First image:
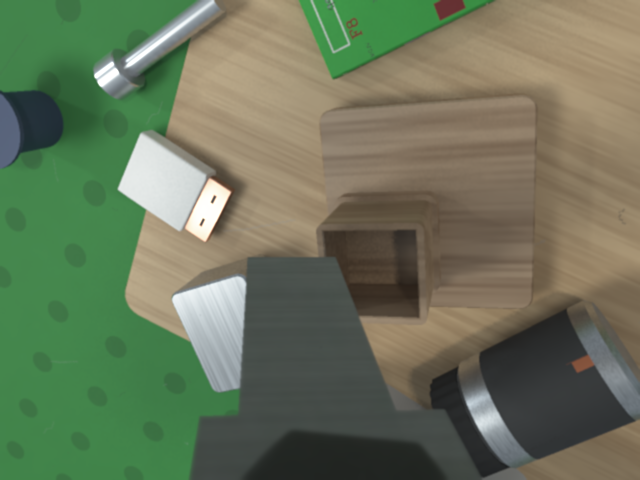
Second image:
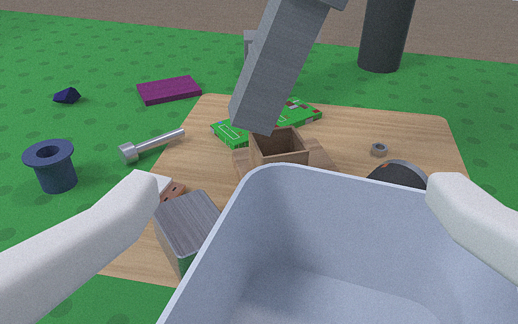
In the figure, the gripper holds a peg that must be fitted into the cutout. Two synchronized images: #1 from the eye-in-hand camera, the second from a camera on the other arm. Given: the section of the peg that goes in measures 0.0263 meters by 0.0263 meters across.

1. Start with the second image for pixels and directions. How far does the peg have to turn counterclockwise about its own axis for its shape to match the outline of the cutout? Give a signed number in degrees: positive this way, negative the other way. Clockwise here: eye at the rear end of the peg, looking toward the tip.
8
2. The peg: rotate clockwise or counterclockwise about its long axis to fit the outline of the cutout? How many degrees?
Counterclockwise, 8 deg
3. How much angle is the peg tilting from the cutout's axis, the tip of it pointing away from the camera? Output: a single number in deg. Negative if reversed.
-5
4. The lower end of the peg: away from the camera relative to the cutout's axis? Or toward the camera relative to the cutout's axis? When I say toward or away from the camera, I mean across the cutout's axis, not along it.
Toward
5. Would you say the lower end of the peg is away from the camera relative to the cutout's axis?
No
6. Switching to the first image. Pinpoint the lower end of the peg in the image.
(290, 297)
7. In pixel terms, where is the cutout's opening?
(371, 274)
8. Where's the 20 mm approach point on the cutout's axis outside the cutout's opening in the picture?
(358, 299)
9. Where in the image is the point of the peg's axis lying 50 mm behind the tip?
(303, 388)
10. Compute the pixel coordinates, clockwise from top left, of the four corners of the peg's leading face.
(247, 256), (335, 257), (331, 335), (247, 336)
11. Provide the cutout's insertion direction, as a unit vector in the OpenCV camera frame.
[0.27, -0.30, 0.91]
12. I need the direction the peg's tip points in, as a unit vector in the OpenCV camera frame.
[-0.10, -0.31, 0.95]
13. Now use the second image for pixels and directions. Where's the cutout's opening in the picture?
(278, 140)
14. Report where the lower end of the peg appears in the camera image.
(248, 121)
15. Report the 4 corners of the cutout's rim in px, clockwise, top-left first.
(251, 132), (291, 127), (306, 149), (263, 156)
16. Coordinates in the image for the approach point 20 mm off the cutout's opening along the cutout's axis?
(279, 115)
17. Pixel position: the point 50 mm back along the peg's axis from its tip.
(278, 50)
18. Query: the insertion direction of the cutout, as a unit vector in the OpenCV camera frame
[-0.01, 0.80, 0.60]
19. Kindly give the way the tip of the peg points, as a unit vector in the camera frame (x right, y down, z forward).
[-0.37, 0.79, 0.49]
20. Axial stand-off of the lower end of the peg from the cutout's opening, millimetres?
19.1 mm
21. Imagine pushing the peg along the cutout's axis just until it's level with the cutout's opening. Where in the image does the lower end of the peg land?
(248, 145)
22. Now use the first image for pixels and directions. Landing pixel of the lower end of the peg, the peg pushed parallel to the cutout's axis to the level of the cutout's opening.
(308, 275)
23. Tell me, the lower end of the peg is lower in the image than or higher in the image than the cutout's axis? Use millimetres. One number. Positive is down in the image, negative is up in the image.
2.4
